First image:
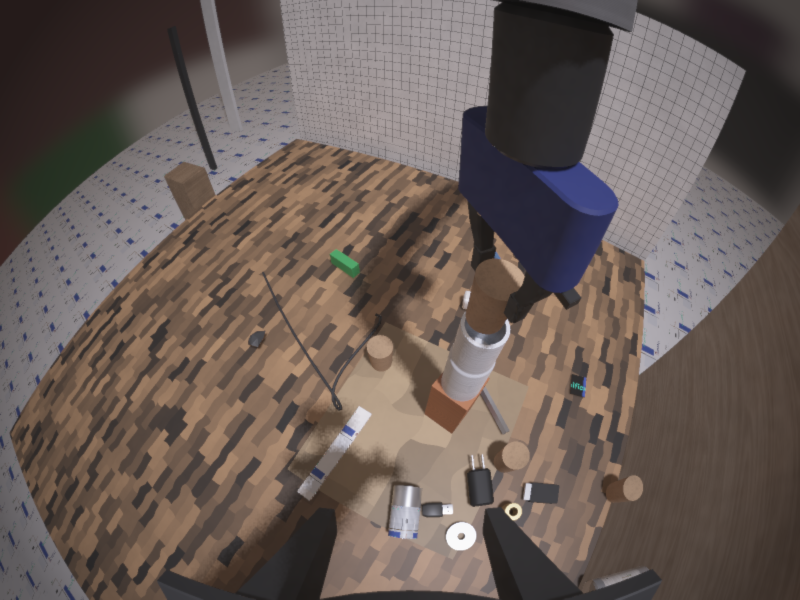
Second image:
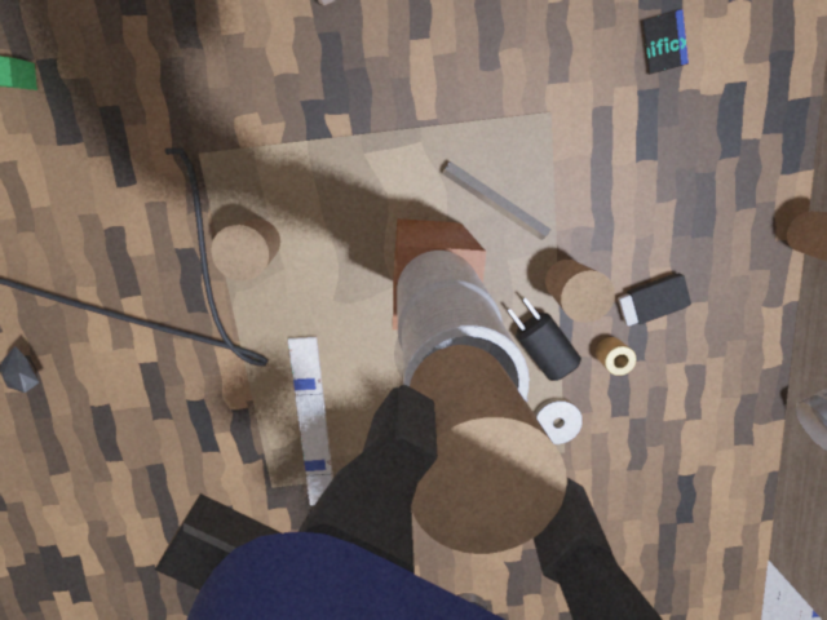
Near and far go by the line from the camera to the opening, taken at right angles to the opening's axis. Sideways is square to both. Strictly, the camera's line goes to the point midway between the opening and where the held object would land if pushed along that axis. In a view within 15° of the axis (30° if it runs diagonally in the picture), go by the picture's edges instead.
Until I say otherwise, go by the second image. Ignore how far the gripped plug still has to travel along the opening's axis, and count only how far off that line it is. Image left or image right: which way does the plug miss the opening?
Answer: Image left

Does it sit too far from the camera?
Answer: No.

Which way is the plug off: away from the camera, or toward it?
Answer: toward
